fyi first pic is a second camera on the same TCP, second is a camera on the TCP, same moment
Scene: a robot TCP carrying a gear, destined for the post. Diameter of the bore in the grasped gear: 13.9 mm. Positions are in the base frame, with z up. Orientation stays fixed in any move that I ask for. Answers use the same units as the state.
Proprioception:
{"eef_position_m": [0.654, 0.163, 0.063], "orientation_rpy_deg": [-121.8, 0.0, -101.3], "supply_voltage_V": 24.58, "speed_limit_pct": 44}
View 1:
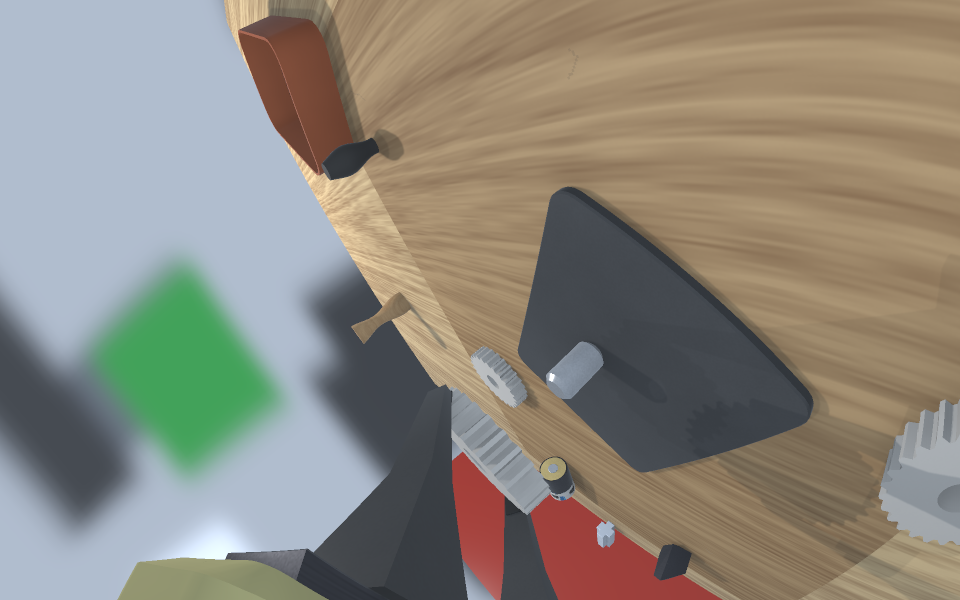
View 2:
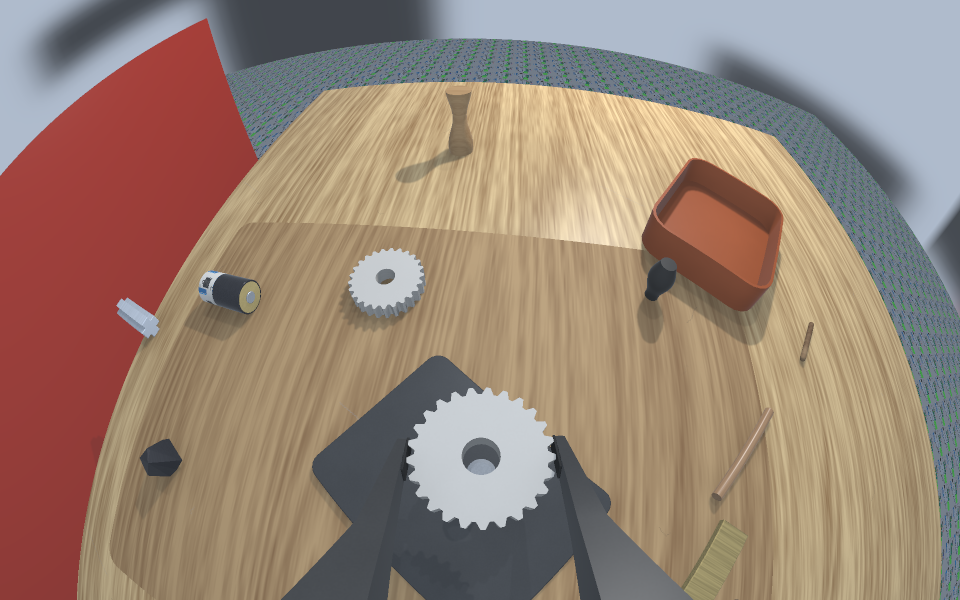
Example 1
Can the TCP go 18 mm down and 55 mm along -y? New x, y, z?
[0.654, 0.108, 0.045]

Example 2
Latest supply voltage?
24.58 V
